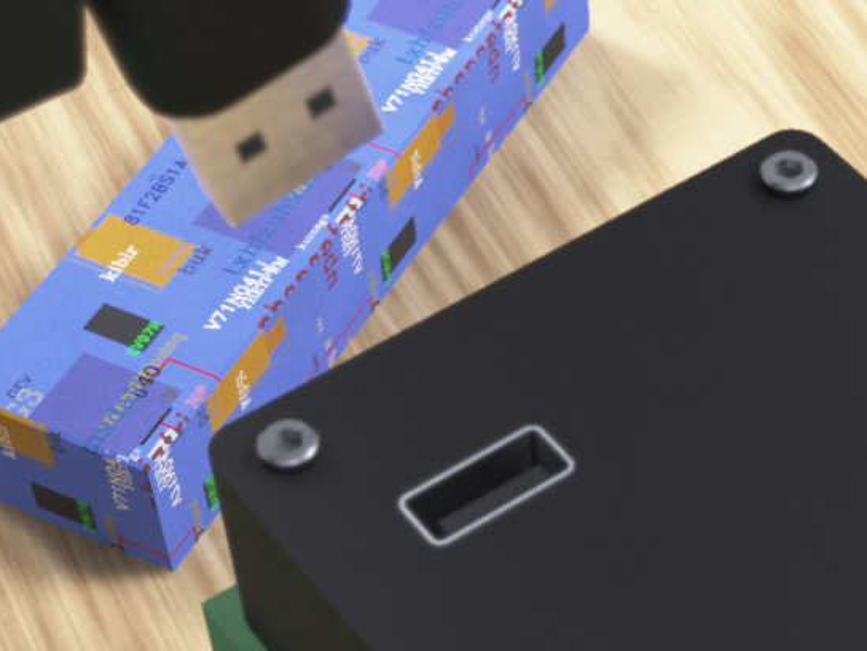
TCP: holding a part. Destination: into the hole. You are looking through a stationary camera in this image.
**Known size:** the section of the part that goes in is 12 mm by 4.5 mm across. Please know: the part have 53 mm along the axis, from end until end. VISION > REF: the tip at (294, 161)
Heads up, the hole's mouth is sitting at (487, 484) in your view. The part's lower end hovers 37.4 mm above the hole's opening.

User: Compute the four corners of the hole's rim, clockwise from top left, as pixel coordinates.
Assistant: (400, 502), (534, 427), (572, 467), (438, 543)
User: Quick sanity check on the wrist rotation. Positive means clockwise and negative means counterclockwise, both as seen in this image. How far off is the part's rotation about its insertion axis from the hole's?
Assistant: 3.2°
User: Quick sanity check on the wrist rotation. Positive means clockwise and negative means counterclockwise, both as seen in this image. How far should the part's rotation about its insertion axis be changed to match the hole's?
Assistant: -3.2°
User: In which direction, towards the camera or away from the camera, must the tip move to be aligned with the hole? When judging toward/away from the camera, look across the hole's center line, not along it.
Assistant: away
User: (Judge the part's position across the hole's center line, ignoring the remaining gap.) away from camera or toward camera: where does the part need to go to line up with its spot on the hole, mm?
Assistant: away from camera, 2.1 mm
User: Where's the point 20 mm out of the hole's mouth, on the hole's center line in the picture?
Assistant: (470, 305)
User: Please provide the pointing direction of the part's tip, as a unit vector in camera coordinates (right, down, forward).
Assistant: [0.17, 0.49, 0.86]
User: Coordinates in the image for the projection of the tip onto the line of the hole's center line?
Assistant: (452, 122)
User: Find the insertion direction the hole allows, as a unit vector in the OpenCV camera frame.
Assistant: [0.01, 0.60, 0.80]
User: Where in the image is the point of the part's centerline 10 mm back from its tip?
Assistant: (248, 59)
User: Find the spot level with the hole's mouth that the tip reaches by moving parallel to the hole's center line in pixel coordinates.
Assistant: (352, 522)
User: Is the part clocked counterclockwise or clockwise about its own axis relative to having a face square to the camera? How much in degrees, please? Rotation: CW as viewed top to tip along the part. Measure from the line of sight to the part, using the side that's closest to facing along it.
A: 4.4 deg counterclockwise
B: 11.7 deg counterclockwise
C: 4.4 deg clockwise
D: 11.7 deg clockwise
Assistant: B
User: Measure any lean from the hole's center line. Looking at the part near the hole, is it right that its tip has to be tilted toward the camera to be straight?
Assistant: Yes
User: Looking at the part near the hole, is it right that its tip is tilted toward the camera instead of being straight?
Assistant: No
